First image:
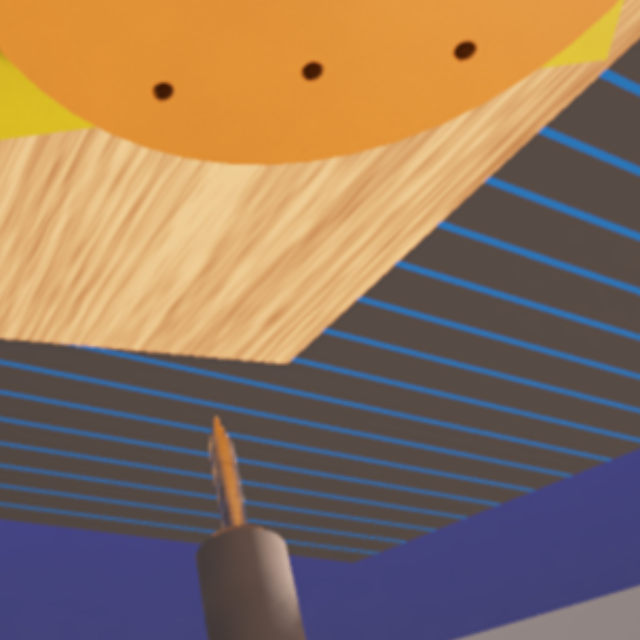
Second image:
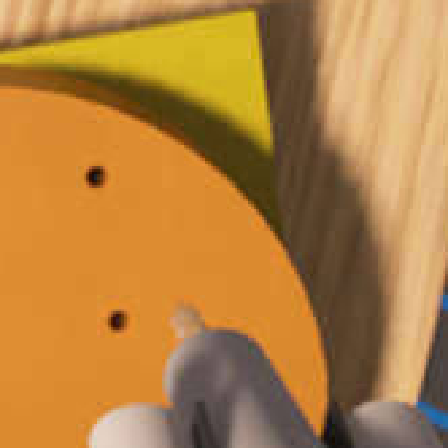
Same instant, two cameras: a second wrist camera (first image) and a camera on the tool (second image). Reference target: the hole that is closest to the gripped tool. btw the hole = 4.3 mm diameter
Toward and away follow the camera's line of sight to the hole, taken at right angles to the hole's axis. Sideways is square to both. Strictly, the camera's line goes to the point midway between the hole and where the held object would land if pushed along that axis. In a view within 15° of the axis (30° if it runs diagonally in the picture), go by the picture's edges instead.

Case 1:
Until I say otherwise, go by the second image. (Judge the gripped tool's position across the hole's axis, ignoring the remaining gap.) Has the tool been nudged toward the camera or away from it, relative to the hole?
Toward it
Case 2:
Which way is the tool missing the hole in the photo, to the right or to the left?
It's missing it to the right.
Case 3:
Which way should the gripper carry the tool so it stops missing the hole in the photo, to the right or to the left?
It should carry it to the left.
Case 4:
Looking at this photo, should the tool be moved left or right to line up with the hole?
It should be moved left.
